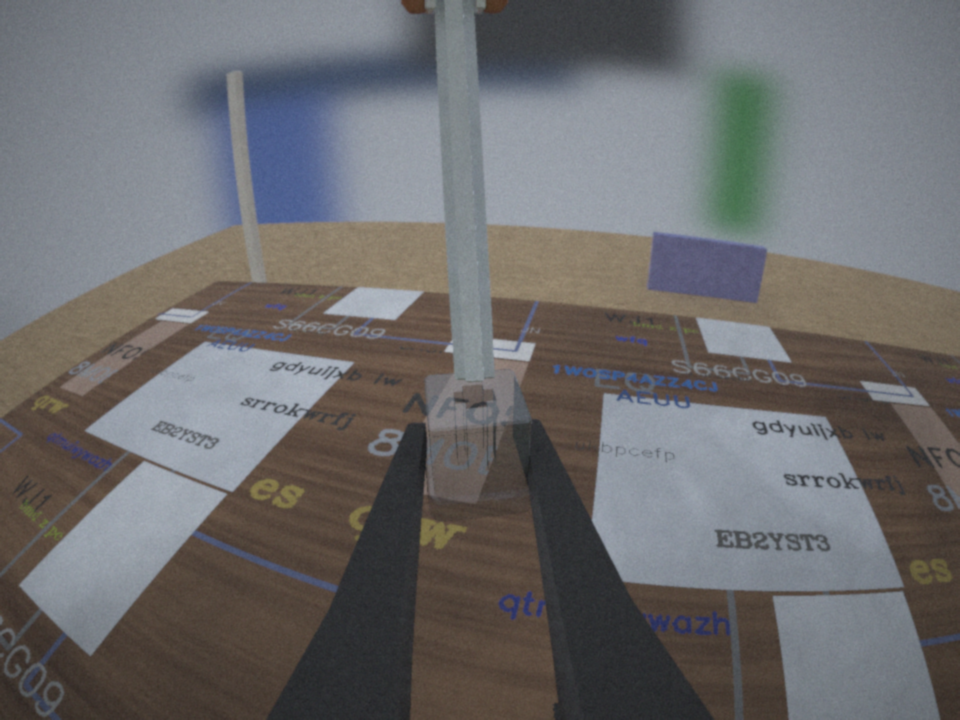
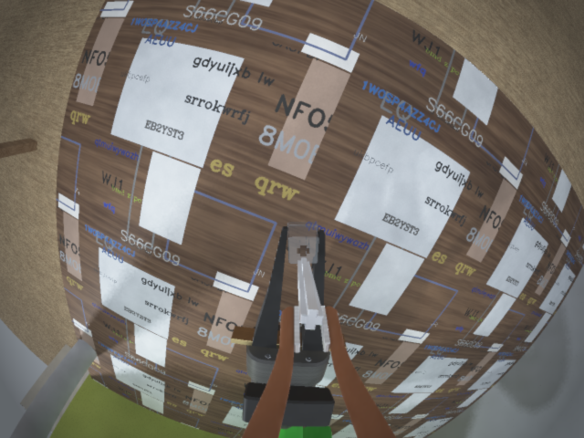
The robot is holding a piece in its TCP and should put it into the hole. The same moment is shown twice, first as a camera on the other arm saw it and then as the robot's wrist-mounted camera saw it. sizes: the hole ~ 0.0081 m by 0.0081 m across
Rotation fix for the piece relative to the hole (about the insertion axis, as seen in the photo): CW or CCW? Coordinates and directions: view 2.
CCW
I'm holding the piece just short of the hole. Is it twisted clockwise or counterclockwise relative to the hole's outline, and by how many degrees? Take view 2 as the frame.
Clockwise, 8 degrees.
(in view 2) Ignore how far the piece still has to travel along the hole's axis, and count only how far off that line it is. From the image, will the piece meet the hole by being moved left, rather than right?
No
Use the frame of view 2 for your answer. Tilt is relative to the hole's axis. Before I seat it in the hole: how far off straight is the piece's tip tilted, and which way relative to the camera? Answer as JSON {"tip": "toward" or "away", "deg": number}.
{"tip": "away", "deg": 18}
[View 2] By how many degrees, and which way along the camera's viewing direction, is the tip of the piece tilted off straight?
18° away from the camera
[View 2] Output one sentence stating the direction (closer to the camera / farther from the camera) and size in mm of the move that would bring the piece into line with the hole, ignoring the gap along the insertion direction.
Move it 5 mm closer to the camera.
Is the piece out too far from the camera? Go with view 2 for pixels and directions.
Yes
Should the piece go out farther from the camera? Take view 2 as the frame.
No
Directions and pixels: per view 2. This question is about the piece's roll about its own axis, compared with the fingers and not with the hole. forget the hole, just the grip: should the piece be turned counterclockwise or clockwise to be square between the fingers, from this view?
counterclockwise
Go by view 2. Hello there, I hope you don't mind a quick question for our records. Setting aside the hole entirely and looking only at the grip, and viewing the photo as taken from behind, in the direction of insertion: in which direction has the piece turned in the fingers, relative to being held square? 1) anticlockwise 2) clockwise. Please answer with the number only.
2
